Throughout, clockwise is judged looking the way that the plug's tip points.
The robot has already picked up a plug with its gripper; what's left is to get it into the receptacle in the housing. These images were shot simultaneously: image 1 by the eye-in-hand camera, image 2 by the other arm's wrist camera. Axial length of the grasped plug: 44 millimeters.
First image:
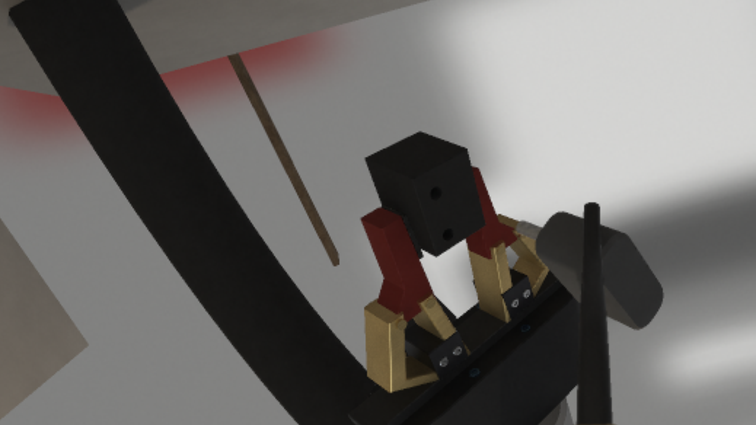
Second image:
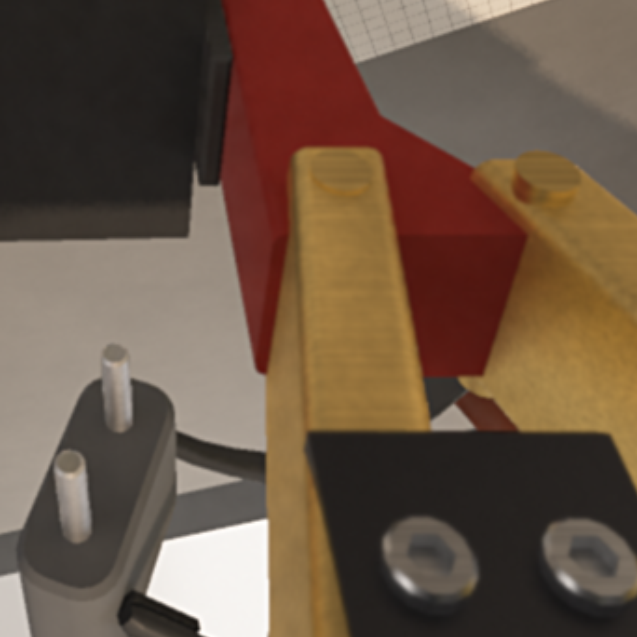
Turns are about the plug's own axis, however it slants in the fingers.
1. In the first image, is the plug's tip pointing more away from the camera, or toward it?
Away

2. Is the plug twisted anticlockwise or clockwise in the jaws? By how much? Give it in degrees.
Anticlockwise, 29°

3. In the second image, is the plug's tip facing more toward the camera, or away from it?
Toward
